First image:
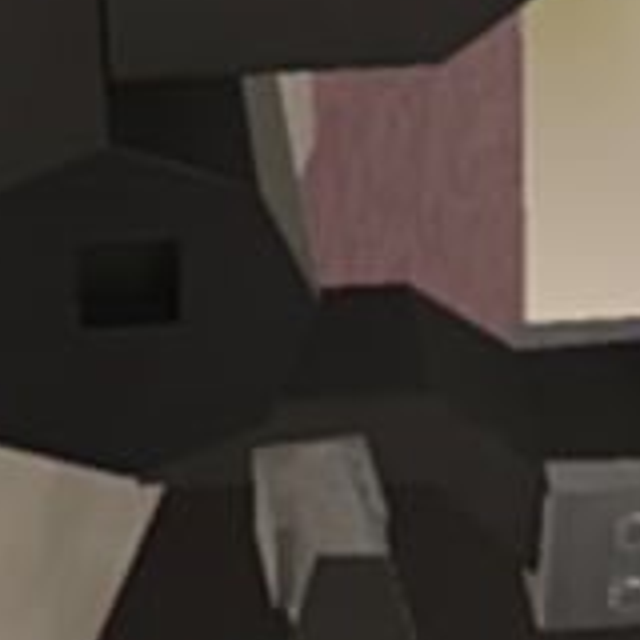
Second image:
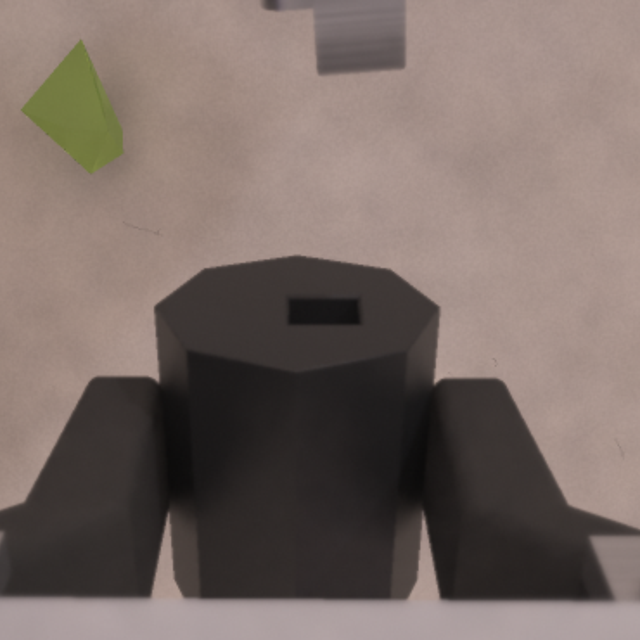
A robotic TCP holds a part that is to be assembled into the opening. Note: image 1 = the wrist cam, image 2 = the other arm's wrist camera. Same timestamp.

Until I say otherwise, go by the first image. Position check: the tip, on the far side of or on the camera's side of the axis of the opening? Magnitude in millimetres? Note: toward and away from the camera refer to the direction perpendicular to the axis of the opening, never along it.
Camera's side, 1.7 mm
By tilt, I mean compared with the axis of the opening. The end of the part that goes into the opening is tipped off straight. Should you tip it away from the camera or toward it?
away
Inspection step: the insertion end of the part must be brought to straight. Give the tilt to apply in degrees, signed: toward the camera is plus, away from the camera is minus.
-5°
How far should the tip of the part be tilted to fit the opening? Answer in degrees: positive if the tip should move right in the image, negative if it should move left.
+5°
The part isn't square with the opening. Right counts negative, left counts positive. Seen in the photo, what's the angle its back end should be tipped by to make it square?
5°
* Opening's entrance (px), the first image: (128, 288)
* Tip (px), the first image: (307, 479)
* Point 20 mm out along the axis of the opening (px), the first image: (139, 436)
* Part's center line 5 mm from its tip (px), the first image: (321, 527)
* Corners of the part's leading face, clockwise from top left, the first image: (253, 446), (362, 432), (360, 511), (255, 526)
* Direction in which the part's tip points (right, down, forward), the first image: [-0.20, -0.64, 0.74]
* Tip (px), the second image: (359, 60)
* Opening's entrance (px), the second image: (323, 309)
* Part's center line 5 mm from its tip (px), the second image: (357, 2)
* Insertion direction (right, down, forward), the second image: [0.00, 0.85, 0.53]
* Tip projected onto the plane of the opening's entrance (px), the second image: (348, 353)
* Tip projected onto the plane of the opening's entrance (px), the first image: (271, 255)
